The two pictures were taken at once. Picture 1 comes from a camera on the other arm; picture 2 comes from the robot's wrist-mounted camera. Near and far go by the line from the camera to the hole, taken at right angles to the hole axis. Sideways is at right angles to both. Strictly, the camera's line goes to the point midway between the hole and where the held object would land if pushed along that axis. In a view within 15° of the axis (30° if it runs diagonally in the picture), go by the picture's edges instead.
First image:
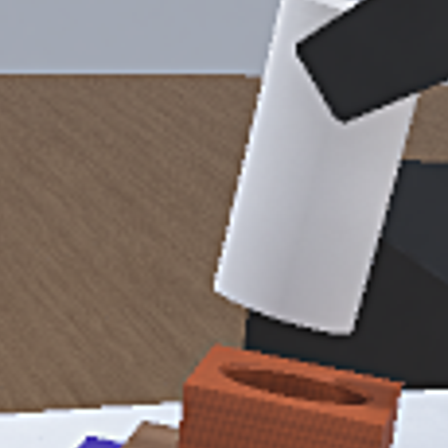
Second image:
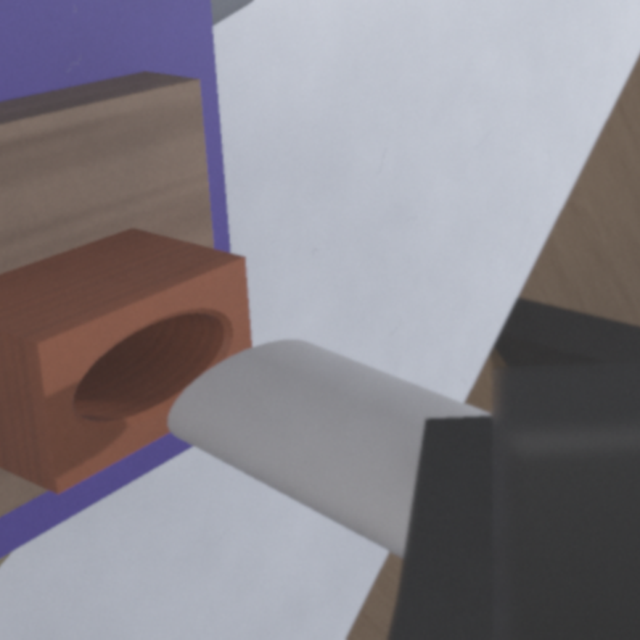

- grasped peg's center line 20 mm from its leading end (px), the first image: (307, 213)
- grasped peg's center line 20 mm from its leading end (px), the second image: (336, 428)
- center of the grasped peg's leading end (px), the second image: (248, 388)
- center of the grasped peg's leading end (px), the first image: (282, 307)
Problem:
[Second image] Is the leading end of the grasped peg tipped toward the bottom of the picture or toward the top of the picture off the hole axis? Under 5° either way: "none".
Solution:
none
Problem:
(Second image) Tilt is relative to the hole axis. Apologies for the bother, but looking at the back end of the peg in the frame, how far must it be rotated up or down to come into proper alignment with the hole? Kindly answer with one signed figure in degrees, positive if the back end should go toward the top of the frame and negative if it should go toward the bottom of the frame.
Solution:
+4°
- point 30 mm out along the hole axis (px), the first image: (314, 237)
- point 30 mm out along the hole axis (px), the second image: (304, 416)
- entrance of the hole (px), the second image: (158, 366)
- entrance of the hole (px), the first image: (295, 383)
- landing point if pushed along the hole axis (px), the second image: (183, 366)
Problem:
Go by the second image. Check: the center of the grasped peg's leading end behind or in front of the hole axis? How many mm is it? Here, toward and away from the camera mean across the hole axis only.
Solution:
5.0 mm behind
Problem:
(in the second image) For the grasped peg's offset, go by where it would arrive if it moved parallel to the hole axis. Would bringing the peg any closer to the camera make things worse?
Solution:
No
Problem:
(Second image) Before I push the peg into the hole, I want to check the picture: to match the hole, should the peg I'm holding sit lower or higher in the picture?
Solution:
lower
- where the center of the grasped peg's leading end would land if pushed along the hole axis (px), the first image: (274, 374)
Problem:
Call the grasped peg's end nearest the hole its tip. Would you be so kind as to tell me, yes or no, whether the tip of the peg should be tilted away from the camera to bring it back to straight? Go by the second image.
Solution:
No
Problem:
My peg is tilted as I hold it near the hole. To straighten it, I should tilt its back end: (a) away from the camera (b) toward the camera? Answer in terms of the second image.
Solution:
a
